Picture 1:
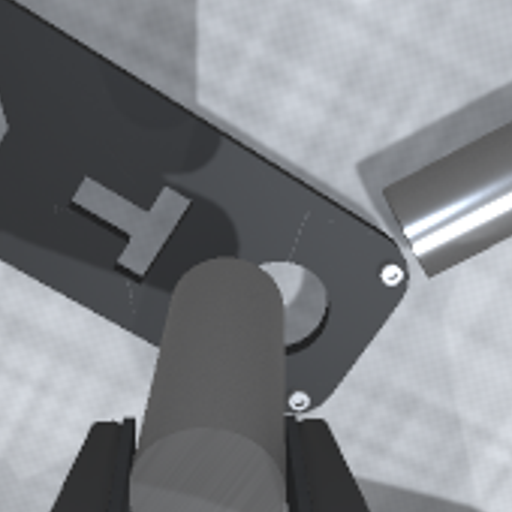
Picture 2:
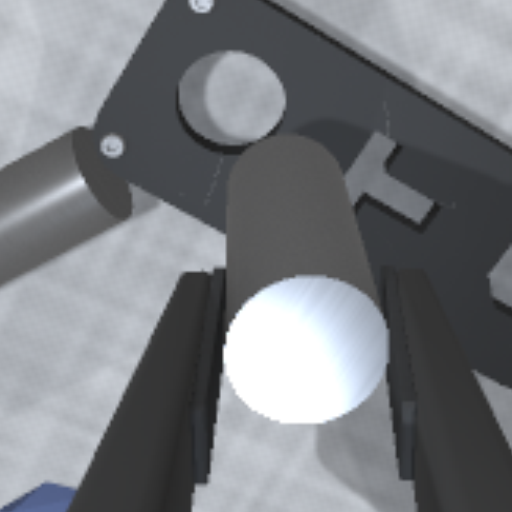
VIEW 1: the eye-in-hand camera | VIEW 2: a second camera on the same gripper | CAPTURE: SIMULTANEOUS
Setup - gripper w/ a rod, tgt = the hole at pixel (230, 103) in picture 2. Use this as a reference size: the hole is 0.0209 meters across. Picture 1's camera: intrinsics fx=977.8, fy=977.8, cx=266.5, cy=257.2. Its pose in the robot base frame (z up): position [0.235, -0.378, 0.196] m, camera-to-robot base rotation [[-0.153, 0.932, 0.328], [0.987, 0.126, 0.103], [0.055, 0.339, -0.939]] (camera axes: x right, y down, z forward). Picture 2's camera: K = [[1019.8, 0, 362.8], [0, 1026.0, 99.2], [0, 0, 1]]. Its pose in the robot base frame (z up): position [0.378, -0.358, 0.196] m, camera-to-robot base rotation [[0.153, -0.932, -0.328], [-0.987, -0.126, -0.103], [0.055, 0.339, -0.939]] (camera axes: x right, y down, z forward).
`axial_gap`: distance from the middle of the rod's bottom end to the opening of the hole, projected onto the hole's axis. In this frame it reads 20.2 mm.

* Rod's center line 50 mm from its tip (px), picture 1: (209, 475)
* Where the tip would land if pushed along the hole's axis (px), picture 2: (288, 145)
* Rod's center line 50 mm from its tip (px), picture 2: (305, 333)
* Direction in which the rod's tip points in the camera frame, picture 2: [-0.12, -0.28, 0.95]
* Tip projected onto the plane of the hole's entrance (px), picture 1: (225, 270)
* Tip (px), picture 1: (227, 309)
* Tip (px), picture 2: (286, 190)
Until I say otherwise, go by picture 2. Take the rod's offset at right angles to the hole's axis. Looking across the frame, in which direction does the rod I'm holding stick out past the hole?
To the right.
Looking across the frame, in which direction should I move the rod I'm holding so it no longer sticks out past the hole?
To the left.
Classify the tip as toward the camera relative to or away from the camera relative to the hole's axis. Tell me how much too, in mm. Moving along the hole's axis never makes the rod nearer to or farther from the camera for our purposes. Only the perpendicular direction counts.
Away, 7 mm
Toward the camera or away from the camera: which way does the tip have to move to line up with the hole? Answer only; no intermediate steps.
Toward
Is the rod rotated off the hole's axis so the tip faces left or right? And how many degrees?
Left, 3°
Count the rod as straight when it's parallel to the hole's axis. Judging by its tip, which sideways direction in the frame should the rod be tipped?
Right
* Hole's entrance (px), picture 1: (278, 310)
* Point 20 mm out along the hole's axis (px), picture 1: (285, 352)
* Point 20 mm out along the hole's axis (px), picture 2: (222, 144)
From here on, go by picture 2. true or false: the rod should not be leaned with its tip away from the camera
true
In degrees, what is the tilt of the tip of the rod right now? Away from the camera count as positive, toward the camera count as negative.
+4°
